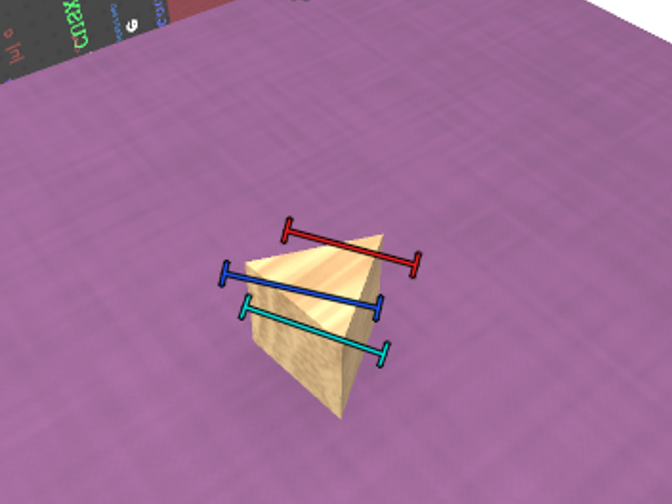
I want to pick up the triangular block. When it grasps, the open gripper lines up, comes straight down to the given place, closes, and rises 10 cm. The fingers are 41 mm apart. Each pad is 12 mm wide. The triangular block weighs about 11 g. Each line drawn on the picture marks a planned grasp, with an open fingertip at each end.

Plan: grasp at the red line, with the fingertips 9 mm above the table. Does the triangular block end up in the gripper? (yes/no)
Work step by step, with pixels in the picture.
Open fingertips: (286, 230) and (415, 265)
Way in: clear.
Between the pads: nothing. They close 8 mm to the side of it.
Answer: no
